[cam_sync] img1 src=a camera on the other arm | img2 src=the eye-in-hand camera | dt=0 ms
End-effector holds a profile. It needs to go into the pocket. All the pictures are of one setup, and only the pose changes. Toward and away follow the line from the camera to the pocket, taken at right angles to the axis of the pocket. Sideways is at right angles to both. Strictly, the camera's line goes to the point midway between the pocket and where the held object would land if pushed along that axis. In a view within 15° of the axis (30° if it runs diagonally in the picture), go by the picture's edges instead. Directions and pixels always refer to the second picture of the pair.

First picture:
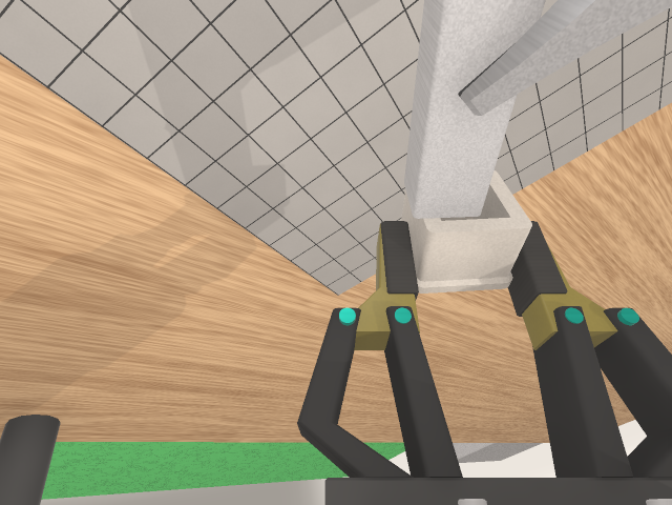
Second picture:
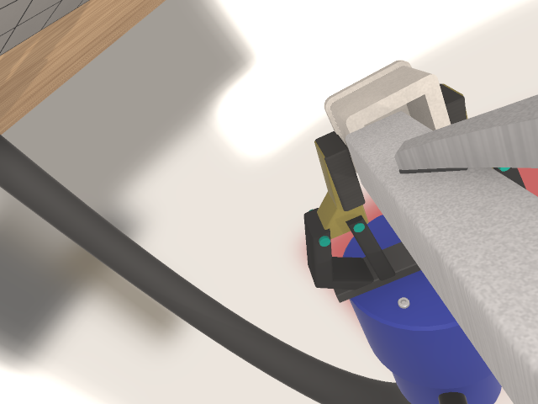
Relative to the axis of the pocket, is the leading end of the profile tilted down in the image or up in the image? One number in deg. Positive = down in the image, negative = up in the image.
0

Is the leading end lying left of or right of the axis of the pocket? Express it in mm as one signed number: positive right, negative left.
-7

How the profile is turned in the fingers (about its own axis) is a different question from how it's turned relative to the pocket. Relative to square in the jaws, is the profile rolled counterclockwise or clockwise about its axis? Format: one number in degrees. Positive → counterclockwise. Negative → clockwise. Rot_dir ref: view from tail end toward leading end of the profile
-3

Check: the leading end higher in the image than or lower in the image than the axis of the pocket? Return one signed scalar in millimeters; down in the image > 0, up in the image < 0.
+4

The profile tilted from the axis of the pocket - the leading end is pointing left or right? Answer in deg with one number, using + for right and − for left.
+1
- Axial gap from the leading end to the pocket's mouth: 1 mm

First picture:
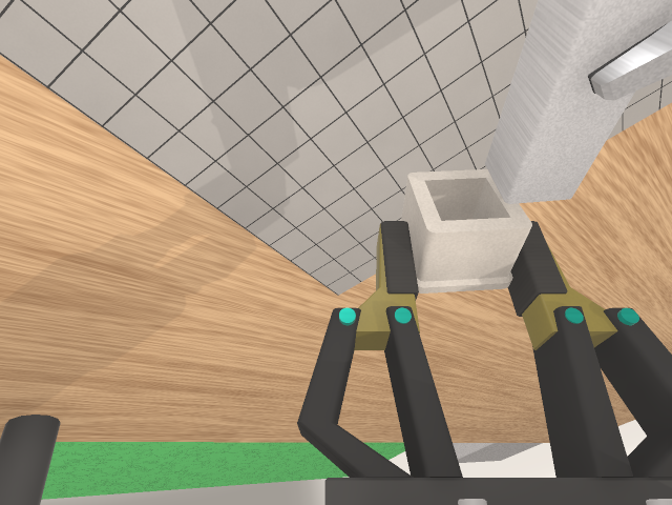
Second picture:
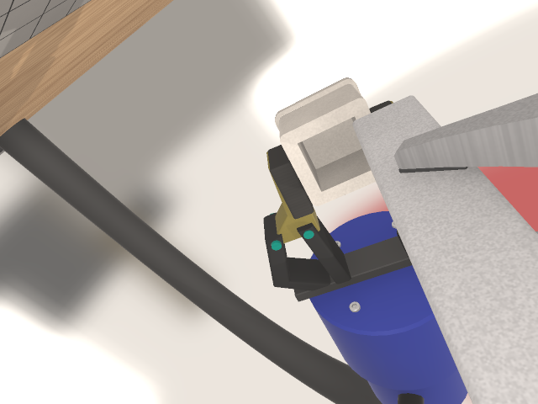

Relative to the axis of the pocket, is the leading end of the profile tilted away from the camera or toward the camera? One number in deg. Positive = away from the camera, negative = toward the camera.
-6

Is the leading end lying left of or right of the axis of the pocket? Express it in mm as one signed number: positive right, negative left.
+18

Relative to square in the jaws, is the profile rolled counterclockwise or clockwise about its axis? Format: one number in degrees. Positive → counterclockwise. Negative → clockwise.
0

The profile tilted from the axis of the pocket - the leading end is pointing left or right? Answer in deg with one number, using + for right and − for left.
+3
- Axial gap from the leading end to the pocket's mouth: 5 mm

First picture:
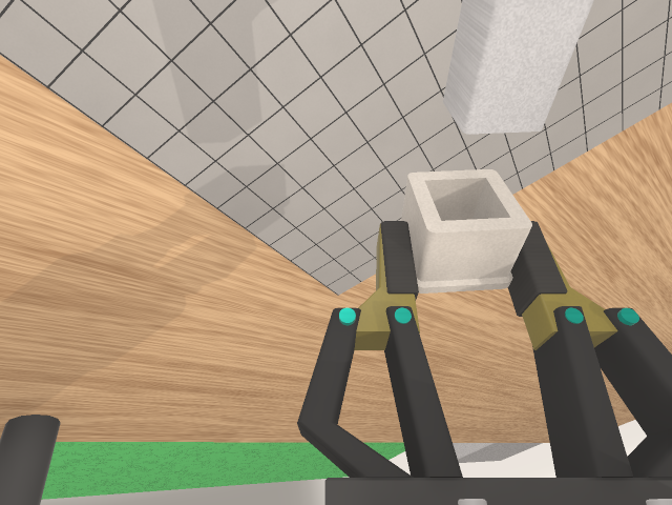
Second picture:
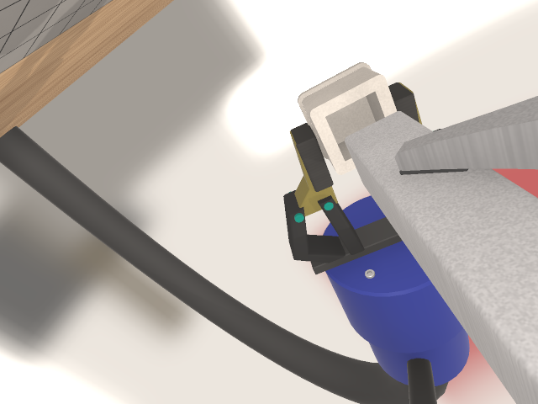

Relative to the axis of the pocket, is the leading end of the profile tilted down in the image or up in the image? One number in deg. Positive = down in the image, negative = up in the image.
0

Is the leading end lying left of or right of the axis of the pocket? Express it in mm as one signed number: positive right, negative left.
0

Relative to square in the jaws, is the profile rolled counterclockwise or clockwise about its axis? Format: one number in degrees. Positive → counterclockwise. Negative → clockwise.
0

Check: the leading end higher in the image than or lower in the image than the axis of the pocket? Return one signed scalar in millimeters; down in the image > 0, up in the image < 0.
0

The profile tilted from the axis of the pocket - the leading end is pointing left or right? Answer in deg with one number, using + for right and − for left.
0
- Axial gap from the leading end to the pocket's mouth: 27 mm

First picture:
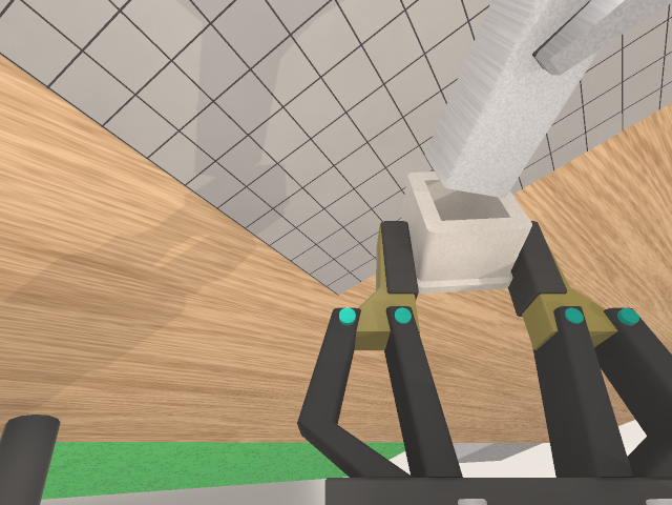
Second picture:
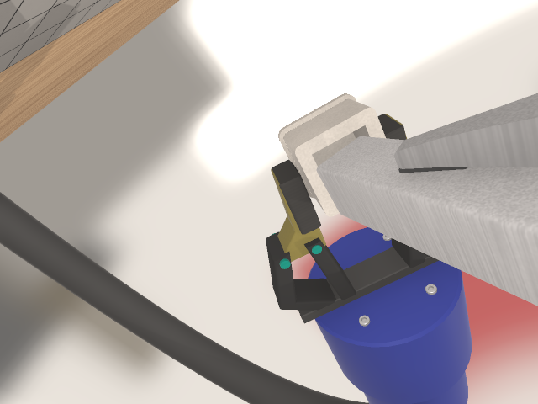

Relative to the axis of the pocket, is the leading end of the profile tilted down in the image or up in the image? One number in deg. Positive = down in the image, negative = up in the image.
+9

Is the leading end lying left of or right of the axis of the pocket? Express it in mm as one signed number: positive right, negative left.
-2

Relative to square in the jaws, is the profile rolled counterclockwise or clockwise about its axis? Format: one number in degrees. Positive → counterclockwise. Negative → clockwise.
+1

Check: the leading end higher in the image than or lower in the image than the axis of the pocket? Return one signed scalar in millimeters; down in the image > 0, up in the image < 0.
+1

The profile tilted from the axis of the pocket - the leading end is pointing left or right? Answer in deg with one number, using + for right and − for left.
-11
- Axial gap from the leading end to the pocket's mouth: 9 mm

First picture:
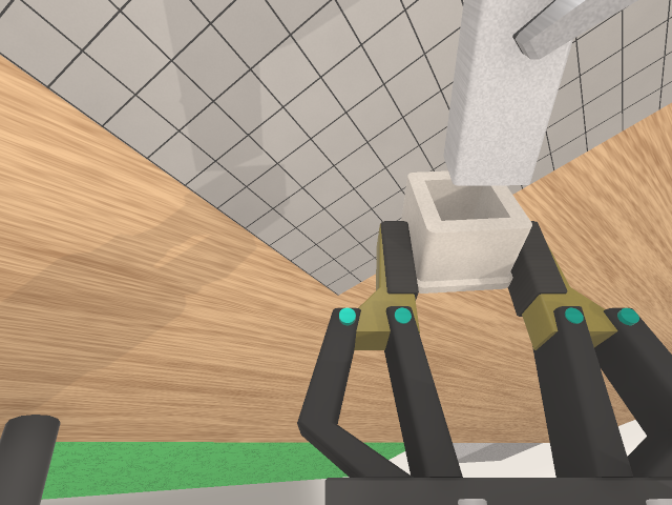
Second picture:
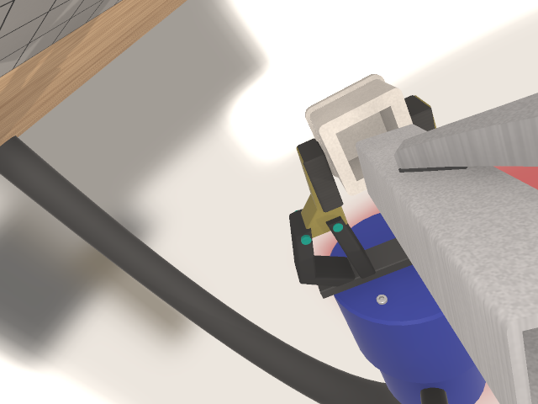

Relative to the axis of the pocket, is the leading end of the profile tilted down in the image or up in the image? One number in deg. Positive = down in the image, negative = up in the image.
+5

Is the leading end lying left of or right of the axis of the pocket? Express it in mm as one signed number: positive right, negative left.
+3

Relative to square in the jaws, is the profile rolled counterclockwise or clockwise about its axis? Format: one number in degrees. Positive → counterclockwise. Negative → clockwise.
-8

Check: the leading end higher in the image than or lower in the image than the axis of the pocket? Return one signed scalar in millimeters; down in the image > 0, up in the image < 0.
+2

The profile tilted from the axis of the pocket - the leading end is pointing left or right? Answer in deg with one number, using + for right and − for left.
+5
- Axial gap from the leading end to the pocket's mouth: 12 mm
